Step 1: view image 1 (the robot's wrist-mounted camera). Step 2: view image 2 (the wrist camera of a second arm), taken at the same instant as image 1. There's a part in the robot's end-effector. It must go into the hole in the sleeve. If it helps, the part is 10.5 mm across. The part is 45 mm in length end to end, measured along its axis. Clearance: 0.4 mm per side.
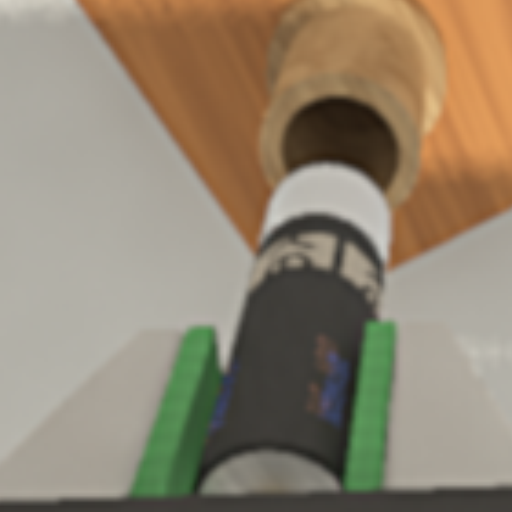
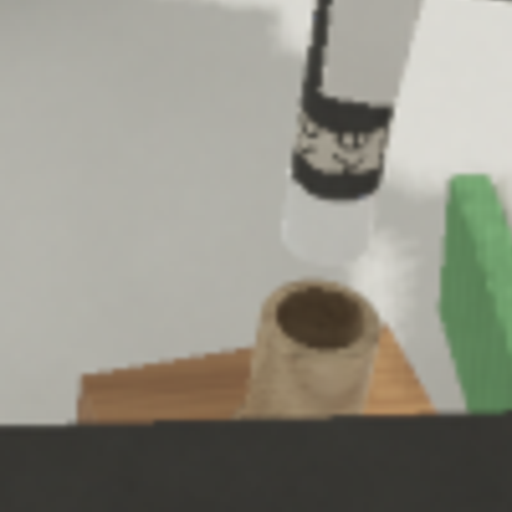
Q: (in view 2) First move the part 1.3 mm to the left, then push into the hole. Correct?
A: No. That move goes the wrong way. Shift the part 1.3 mm to the right. Then guide it straight in.
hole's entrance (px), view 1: (340, 153)
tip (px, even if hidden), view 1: (330, 221)
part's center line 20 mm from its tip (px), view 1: (309, 331)
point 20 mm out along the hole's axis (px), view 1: (321, 243)
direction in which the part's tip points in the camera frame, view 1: [-0.02, -0.58, 0.81]
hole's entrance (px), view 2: (321, 318)
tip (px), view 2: (325, 238)
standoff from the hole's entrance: 12.5 mm
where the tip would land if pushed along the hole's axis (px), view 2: (310, 316)
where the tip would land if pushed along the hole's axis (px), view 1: (341, 166)
